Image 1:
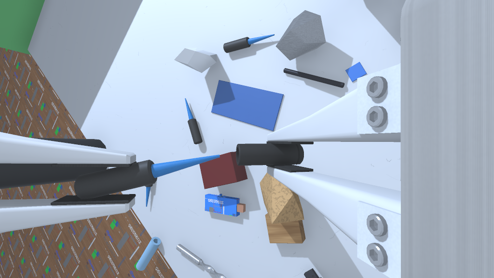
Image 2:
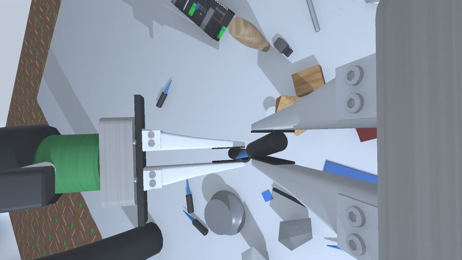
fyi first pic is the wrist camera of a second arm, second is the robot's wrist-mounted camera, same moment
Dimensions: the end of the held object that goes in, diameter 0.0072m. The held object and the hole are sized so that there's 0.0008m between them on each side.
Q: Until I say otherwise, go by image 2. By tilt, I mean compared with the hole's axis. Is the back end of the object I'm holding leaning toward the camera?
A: No.

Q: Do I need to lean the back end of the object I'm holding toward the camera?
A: Yes.

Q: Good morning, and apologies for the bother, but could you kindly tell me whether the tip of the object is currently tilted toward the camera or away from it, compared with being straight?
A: Toward

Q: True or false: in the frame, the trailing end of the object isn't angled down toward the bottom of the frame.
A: True

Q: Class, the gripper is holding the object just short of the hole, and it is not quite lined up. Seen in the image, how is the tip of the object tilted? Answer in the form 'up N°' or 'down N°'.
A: down 14°

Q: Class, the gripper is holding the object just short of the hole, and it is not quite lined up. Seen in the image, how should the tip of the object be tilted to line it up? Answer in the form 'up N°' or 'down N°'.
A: up 14°

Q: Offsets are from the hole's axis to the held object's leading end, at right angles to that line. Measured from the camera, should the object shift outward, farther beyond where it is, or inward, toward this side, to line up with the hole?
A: Outward

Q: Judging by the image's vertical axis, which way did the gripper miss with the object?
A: Down
